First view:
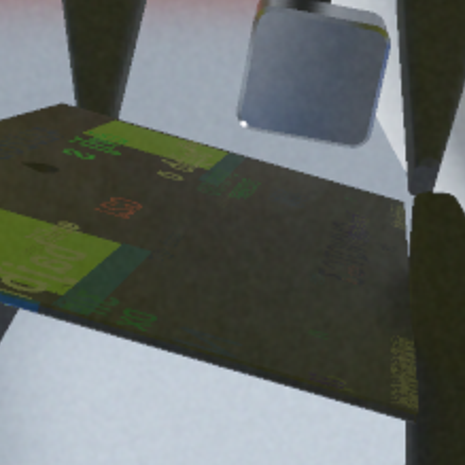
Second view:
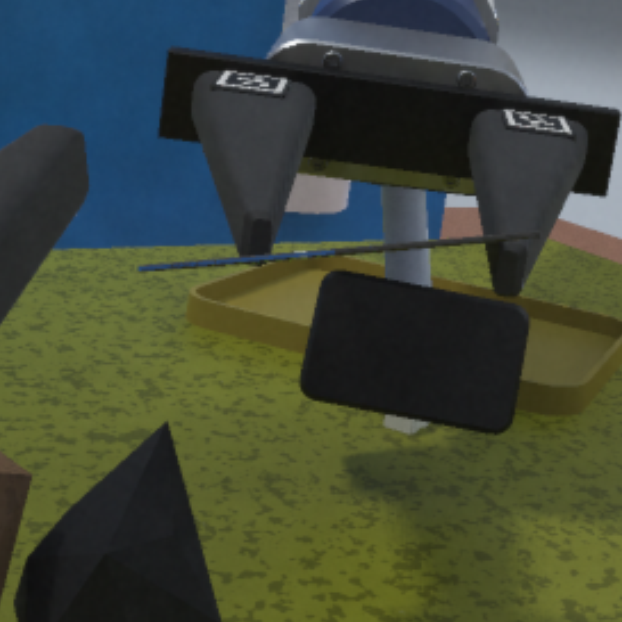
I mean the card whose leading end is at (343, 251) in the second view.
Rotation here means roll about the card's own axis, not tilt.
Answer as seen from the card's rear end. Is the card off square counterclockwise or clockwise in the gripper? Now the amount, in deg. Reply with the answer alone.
12 degrees clockwise

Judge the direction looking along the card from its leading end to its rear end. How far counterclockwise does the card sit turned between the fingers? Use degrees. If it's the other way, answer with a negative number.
12
